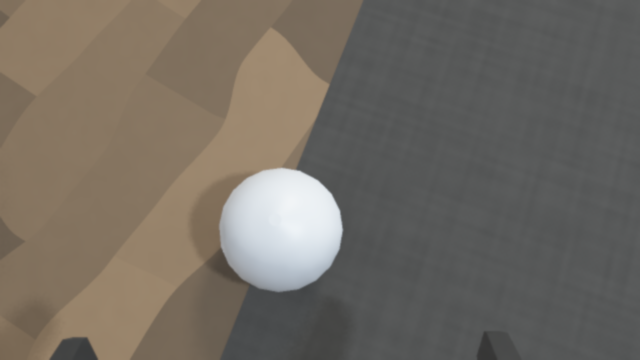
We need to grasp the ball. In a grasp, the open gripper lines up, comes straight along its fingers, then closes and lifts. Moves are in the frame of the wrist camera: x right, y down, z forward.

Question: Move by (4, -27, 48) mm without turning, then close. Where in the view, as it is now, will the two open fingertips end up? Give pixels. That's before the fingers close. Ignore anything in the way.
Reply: (166, 228) and (446, 224)

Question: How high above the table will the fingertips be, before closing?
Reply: 31 mm

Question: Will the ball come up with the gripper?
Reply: Yes
